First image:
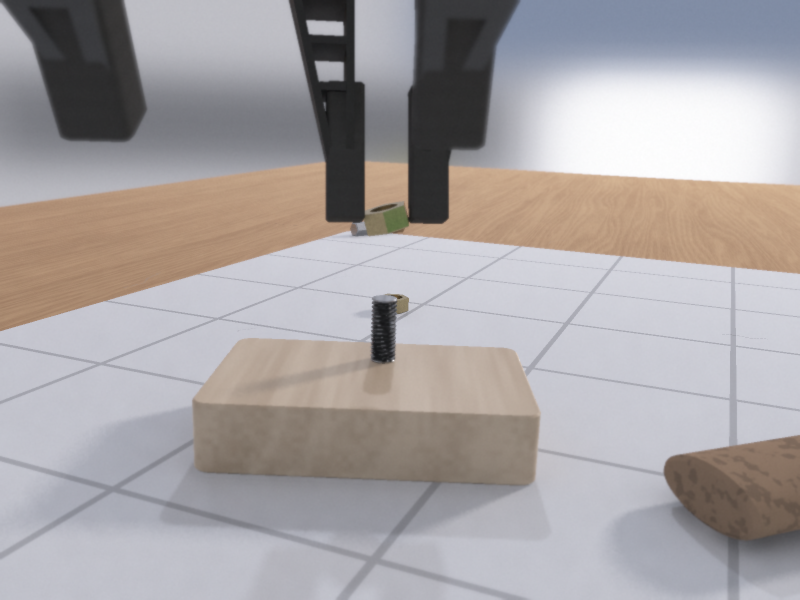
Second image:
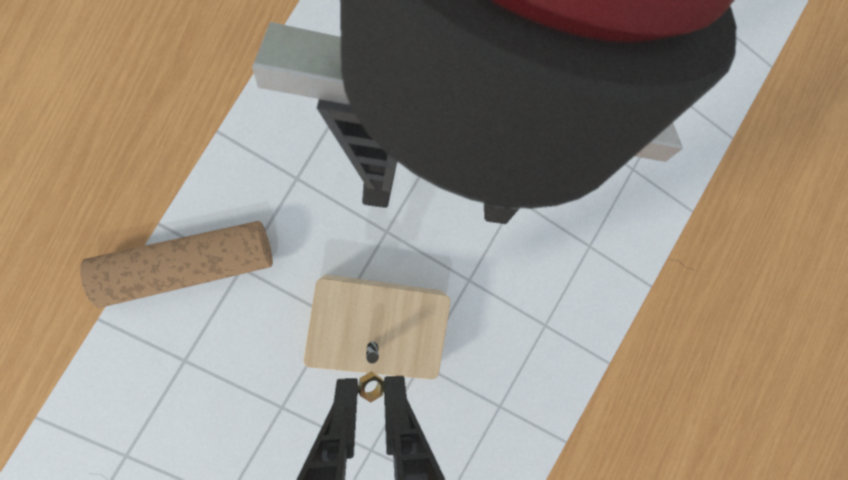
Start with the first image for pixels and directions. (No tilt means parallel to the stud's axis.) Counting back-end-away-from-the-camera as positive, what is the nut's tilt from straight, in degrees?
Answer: -2 degrees
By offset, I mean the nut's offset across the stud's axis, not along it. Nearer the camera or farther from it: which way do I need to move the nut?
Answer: Nearer the camera.
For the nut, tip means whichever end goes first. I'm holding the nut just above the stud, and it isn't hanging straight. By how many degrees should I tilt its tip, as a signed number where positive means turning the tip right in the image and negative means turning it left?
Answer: -16°
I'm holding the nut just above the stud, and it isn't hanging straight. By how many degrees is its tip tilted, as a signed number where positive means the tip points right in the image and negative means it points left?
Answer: 16°
